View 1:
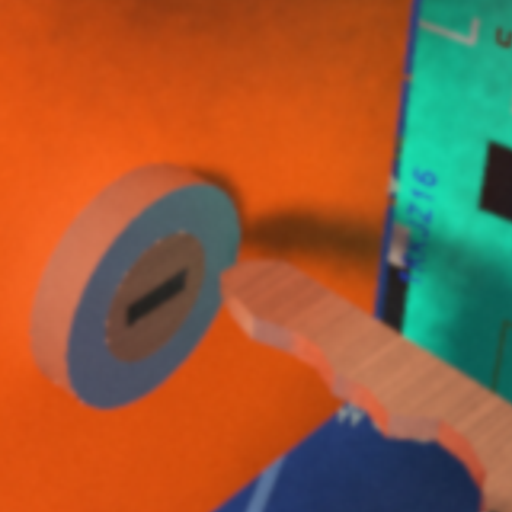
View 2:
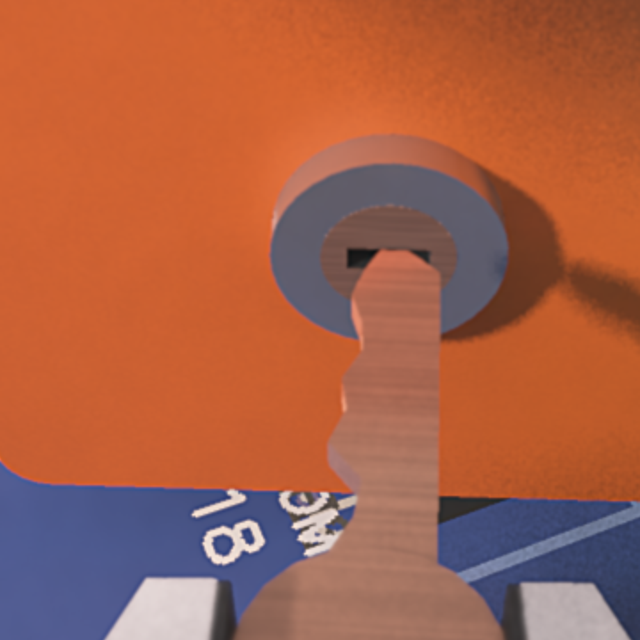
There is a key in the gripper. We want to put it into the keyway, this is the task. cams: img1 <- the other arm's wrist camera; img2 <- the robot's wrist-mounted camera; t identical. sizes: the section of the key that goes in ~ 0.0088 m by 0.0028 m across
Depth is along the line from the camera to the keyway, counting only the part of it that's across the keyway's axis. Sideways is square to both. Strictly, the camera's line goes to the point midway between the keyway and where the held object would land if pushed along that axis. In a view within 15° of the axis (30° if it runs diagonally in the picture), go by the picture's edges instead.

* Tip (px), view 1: [230, 278]
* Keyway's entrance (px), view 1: [156, 297]
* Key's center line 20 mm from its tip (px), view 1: [386, 380]
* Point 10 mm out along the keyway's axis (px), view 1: [229, 343]
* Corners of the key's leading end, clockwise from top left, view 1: [221, 273], [240, 261], [239, 282], [220, 295]
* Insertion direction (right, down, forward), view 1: [-0.76, -0.40, 0.52]
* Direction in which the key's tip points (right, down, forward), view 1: [-0.72, -0.41, 0.56]
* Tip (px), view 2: [394, 261]
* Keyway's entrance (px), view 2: [388, 259]
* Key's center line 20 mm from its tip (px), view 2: [384, 419]
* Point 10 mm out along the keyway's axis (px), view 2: [389, 324]
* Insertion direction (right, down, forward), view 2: [0.02, -0.63, 0.77]
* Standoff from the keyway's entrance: 9.5 mm
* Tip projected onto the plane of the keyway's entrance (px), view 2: [393, 200]
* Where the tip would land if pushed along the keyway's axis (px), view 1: [159, 235]
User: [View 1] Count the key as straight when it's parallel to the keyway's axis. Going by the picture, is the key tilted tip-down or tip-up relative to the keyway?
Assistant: tip-up
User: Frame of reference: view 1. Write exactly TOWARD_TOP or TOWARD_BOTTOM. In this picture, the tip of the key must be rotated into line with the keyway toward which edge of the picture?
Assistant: TOWARD_BOTTOM
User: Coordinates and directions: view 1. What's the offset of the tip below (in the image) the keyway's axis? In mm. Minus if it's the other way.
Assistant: -5.5
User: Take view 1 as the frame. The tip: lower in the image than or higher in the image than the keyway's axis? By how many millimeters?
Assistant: 5.5 mm higher
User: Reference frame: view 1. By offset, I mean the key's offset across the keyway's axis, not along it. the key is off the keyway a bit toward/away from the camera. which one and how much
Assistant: toward, 5.8 mm
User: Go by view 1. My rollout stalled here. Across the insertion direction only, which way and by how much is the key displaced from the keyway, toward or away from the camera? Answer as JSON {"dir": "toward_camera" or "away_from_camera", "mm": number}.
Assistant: {"dir": "toward_camera", "mm": 5.8}
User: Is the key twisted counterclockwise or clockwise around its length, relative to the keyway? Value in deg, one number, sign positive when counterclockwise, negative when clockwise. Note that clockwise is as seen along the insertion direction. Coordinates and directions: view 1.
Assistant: 2
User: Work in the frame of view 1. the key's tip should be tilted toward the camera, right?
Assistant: yes
